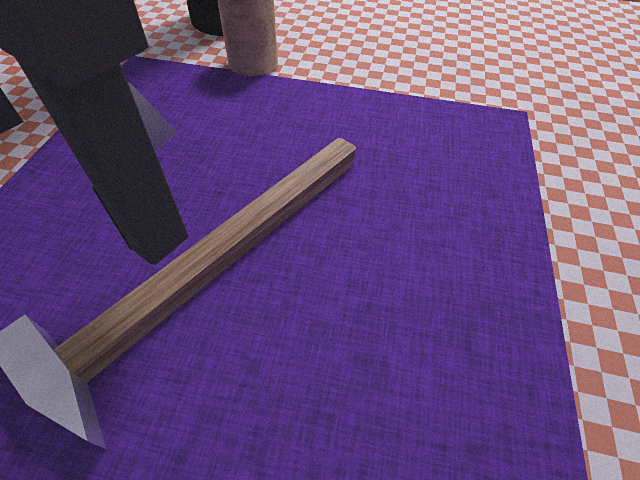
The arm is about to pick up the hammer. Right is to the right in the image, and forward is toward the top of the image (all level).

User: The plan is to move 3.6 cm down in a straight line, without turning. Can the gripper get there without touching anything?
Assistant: Yes
